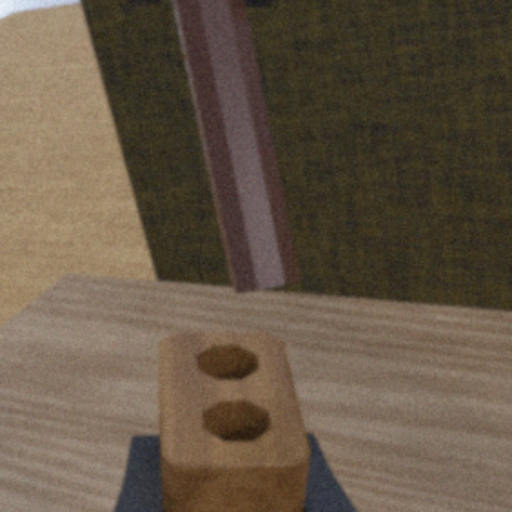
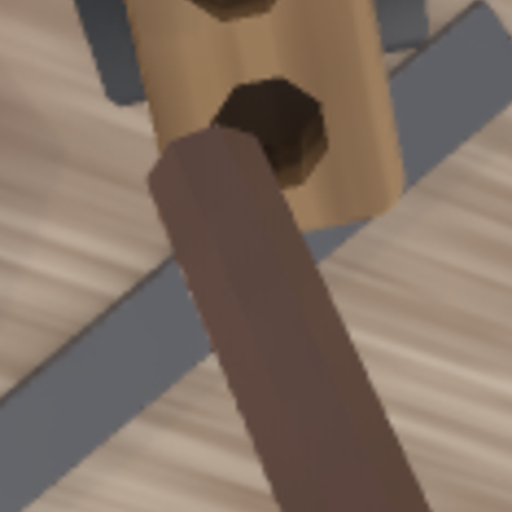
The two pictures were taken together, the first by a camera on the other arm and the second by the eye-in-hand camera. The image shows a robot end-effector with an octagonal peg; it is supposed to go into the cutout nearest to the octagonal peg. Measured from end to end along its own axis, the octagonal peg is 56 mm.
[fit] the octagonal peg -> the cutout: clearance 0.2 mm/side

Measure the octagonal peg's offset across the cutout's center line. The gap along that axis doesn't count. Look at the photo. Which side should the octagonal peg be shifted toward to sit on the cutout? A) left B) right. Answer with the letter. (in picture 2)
B

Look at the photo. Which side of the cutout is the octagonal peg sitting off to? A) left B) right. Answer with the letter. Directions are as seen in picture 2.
A

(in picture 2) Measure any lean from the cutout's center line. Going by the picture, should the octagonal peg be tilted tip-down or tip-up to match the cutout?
tip-down

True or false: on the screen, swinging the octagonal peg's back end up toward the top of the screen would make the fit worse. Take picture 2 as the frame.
False

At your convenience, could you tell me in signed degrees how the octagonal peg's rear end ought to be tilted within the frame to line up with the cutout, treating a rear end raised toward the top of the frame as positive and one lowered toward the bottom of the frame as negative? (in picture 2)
+25°

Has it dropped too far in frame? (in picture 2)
No

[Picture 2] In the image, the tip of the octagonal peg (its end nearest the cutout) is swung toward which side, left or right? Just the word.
left

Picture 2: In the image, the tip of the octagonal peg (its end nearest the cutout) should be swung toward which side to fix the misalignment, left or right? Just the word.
right

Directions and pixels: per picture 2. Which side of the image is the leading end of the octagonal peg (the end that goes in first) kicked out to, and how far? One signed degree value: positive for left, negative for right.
17°
